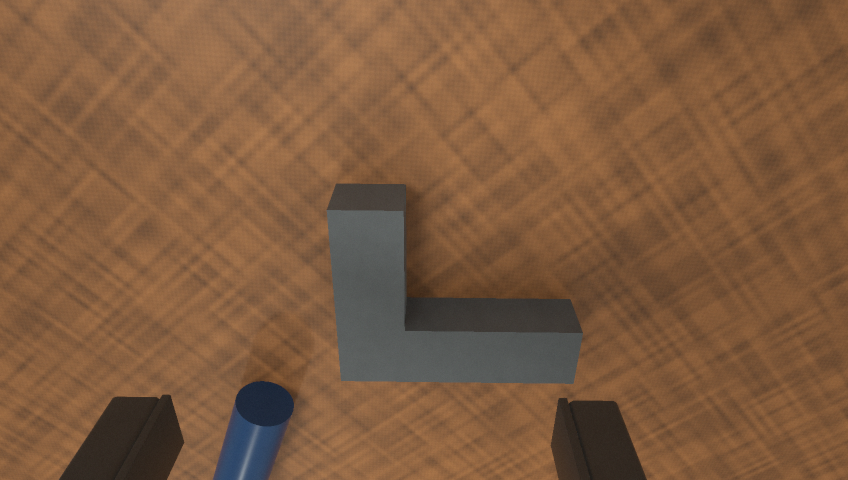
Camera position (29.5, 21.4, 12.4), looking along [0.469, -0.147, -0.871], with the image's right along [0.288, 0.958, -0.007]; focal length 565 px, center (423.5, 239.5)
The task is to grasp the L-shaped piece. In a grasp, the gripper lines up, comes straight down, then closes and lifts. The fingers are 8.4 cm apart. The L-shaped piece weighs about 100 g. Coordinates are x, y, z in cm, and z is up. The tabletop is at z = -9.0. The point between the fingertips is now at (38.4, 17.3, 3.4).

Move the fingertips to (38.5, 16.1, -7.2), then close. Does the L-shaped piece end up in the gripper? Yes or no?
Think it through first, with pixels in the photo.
Open fingertips: (255, 218) and (469, 219)
Their height above the table: 1.8 cm
Way in: clear.
The fingers overlap it by 0.7 cm from their tips.
Width at the pads: 2.8 cm
Once gripped, the pads press on it head-on.
Weight: about 100 g
Center of mass: (428, 312), 5.6 cm horizontally from the middle of where it's gripped
The pads can hold that.
Answer: Yes
